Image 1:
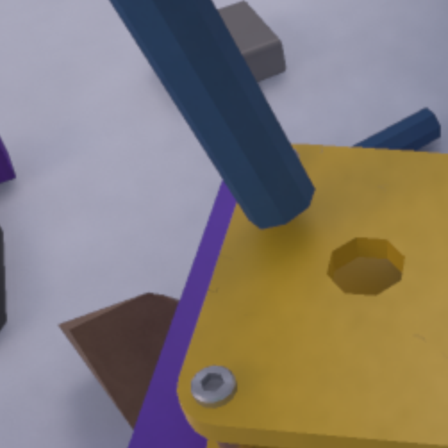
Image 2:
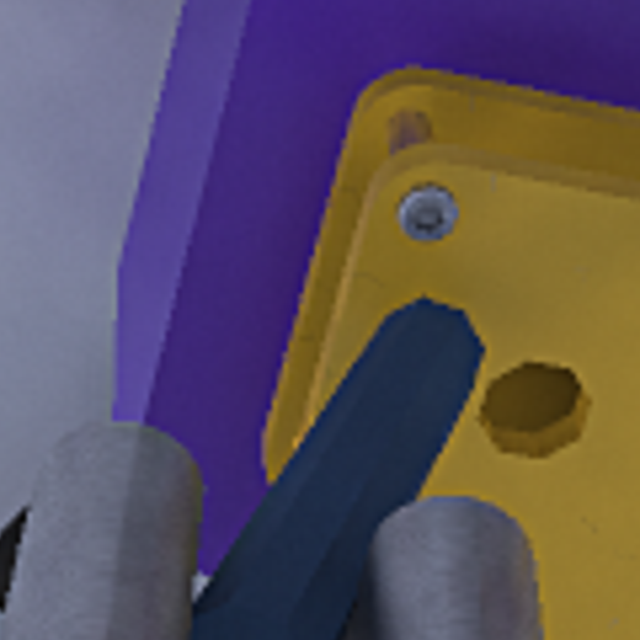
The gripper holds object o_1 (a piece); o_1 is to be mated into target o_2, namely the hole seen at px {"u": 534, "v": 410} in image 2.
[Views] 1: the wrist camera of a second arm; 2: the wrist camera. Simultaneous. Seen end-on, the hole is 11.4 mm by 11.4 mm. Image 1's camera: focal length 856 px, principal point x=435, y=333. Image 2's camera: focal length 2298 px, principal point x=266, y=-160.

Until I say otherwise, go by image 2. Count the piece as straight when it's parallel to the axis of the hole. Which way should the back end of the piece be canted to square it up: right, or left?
It should be canted right.
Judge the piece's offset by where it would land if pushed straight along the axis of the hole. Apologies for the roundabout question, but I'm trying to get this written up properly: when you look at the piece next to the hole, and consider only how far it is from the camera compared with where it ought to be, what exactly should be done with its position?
Move it farther from the camera
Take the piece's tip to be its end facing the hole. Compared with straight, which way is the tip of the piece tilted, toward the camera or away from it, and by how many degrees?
Away from the camera, 15°
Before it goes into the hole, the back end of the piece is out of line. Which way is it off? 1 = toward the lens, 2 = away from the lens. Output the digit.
1
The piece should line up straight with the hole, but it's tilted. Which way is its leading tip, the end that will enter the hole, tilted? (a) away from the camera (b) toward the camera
a
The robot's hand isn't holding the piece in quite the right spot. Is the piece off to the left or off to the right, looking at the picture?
It's off to the left.
